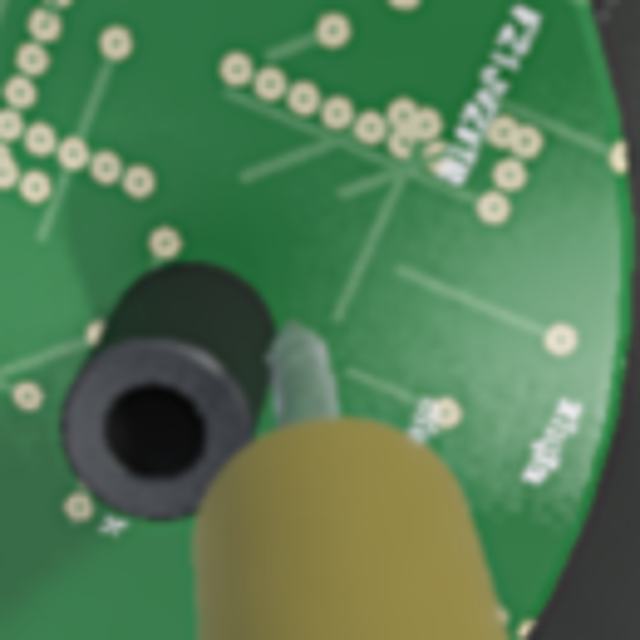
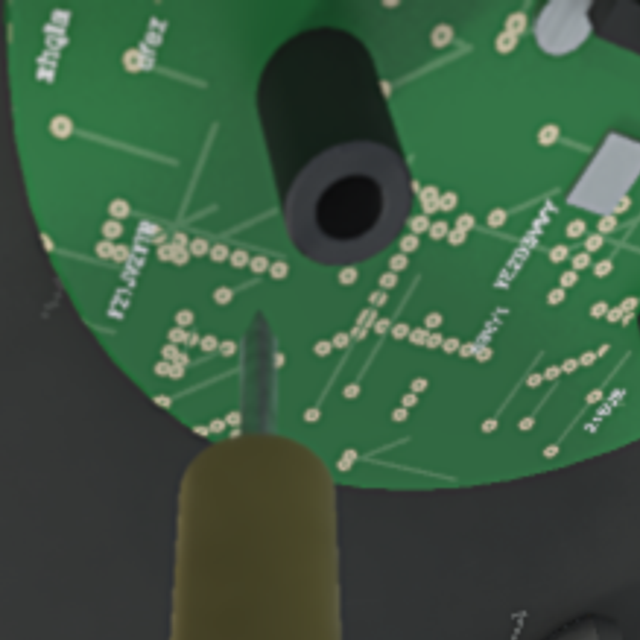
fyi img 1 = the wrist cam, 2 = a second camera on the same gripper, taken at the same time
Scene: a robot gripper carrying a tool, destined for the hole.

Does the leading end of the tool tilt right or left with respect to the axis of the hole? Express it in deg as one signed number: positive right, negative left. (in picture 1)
-10
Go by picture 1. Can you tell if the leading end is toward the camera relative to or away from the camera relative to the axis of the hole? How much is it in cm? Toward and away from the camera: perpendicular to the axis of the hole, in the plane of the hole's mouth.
0.91 cm toward
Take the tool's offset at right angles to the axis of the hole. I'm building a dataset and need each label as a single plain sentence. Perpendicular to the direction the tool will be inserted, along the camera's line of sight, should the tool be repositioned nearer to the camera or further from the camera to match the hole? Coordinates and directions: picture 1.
It should be repositioned further from the camera.
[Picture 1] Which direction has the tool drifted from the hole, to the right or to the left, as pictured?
It has drifted to the right.
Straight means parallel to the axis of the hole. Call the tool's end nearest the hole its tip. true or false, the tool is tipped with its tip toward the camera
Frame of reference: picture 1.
true
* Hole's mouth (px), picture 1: [154, 434]
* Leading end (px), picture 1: [291, 323]
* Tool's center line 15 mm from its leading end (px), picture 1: [315, 454]
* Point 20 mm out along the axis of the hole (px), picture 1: [89, 588]
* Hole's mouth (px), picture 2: [350, 210]
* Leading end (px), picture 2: [259, 311]
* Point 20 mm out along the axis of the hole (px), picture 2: [400, 385]
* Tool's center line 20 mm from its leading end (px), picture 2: [257, 469]
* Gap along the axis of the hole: 0.19 cm
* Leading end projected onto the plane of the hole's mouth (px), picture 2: [255, 296]
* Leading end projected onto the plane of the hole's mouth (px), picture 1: [294, 312]
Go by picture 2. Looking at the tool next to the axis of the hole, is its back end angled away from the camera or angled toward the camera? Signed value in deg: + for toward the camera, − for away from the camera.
+8
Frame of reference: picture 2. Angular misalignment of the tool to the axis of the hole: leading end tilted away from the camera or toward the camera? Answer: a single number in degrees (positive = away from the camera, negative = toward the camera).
+8
